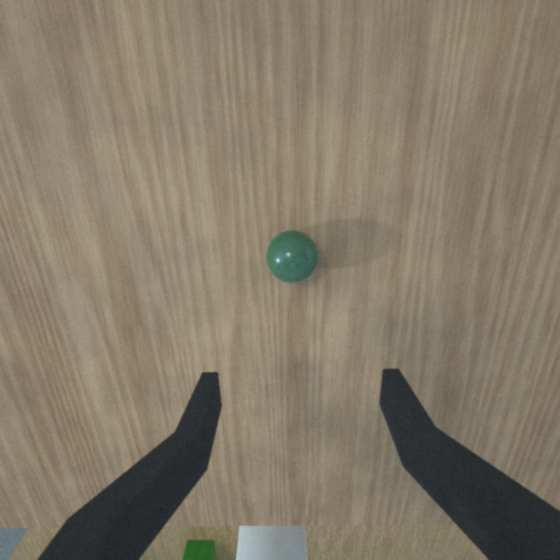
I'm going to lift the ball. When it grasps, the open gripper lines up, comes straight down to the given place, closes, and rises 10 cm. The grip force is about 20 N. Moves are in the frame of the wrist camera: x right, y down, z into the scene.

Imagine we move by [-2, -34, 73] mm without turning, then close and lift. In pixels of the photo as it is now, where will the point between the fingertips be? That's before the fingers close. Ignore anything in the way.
[288, 287]

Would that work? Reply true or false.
false

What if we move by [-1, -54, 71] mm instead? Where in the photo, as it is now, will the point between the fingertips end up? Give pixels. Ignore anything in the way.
[291, 253]

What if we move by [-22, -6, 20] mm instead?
[244, 357]

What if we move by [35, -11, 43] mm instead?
[366, 336]

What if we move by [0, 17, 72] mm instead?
[292, 377]
